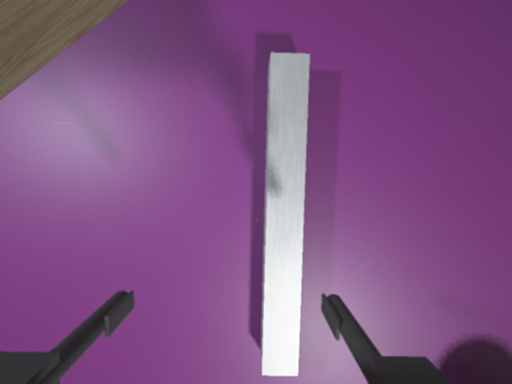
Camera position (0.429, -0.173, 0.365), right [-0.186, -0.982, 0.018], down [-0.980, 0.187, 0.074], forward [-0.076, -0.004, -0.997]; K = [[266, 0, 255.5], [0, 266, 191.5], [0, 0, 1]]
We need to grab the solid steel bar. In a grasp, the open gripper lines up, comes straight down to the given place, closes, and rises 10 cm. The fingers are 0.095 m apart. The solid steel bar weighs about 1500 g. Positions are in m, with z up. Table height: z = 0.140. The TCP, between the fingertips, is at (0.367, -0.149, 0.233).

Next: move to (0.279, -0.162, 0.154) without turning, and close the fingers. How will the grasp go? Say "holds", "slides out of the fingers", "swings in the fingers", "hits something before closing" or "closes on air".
swings in the fingers

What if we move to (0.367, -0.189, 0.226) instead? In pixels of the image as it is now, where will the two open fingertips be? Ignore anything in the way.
(214, 278) and (390, 281)

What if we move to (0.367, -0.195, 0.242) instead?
(221, 288) and (418, 292)

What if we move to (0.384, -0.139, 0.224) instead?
(116, 265) and (293, 268)

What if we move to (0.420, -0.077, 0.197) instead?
(28, 213) and (180, 216)
